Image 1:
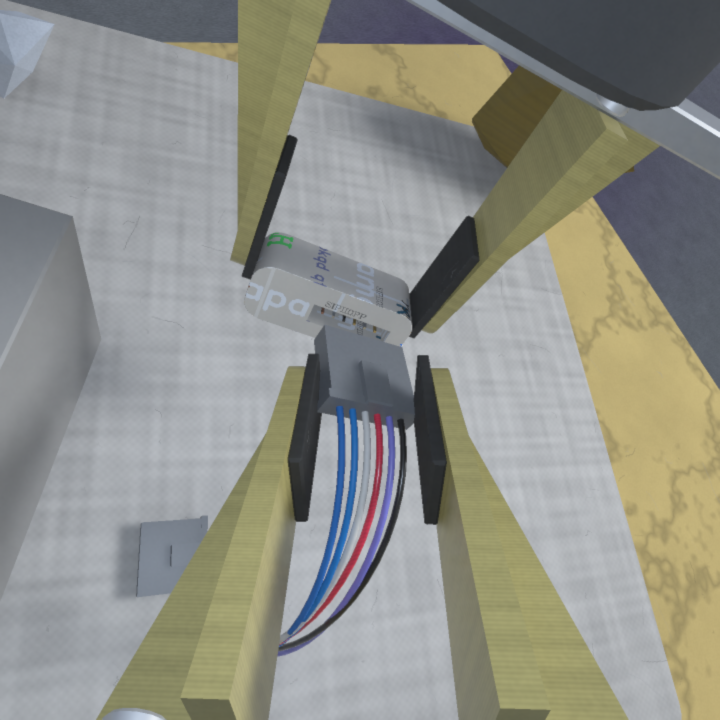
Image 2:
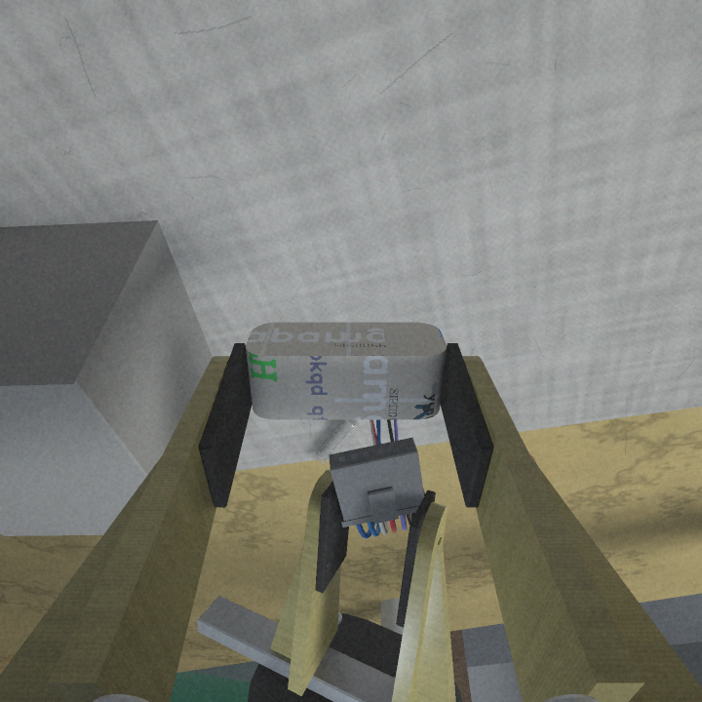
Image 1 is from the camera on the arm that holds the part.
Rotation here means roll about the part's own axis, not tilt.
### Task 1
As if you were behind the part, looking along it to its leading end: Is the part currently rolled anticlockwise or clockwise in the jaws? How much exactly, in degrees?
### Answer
clockwise, 30°

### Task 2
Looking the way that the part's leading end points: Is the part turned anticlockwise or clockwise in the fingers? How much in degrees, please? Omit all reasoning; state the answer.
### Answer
clockwise, 30°

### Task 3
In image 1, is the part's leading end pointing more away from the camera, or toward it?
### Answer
away

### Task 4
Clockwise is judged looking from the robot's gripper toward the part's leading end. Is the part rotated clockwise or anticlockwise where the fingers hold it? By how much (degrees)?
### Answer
clockwise, 30°
